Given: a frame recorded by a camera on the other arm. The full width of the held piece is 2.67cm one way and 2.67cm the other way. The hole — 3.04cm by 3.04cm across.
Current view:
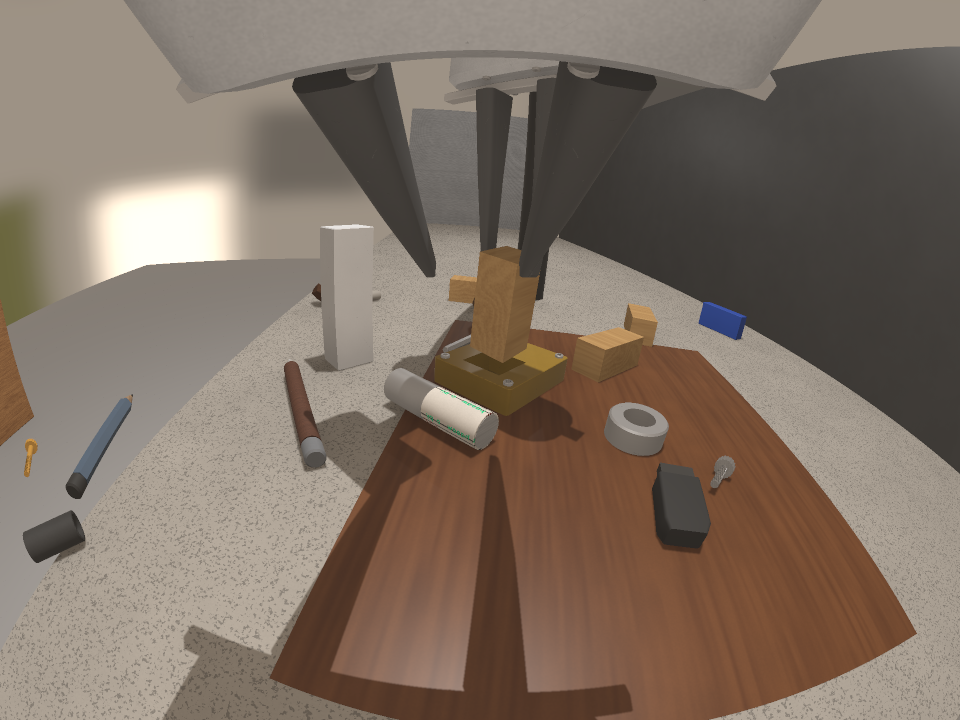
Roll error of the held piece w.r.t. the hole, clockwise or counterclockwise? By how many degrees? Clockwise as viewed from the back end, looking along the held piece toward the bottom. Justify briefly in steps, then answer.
Across its bottom, its midline runs from (482, 339) to (515, 355)
Matched to the hole, that would run from (483, 339) to (514, 355)
So it's rolled about 1° counterclockwise
Final answer: counterclockwise, 1°
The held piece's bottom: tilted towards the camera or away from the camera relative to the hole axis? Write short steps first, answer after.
If it were straight, the held piece would be seen about 69° from end-on
It's seen about 61° from end-on
Its back end leans 69 - 61 = 8° towards the camera, so its bottom points away from the camera
Final answer: away
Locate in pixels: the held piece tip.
(498, 347)
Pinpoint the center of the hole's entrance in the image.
(494, 361)
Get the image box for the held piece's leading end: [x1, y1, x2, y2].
[469, 333, 526, 363]
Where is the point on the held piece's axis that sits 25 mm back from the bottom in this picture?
(503, 313)
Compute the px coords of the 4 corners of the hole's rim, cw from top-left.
(462, 359), (490, 349), (526, 362), (499, 375)
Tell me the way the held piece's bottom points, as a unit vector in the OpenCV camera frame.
[-0.10, 0.85, 0.51]
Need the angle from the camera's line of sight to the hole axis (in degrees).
67°
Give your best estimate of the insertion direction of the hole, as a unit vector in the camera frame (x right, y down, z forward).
[-0.08, 0.92, 0.39]
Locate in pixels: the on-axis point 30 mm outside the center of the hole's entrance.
(499, 318)
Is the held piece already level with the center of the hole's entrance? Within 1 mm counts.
no
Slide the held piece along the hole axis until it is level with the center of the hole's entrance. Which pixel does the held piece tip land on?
(496, 362)
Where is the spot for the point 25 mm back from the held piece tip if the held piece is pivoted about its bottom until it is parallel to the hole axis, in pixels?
(502, 311)
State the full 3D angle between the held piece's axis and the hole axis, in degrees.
8°
